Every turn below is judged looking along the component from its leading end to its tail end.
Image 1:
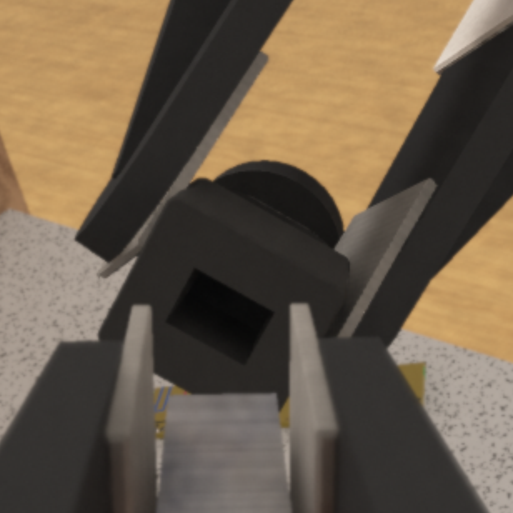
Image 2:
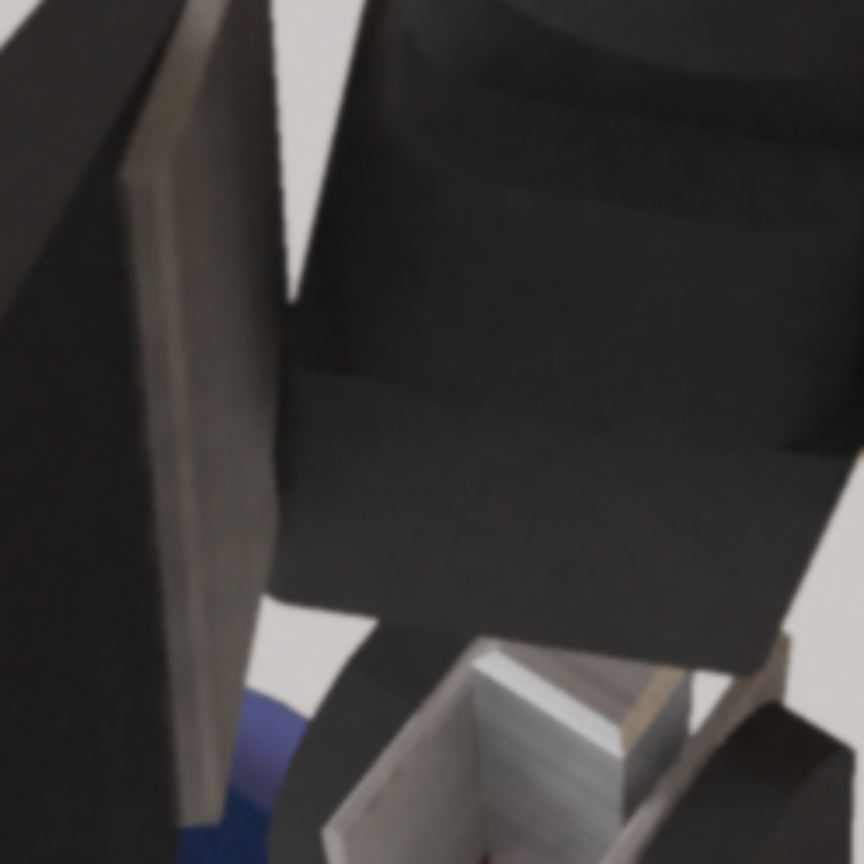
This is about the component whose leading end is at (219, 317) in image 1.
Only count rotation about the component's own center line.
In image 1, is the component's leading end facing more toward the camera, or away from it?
Toward
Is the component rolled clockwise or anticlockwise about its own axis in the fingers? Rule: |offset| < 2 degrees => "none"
Anticlockwise
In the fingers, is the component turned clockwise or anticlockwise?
Anticlockwise
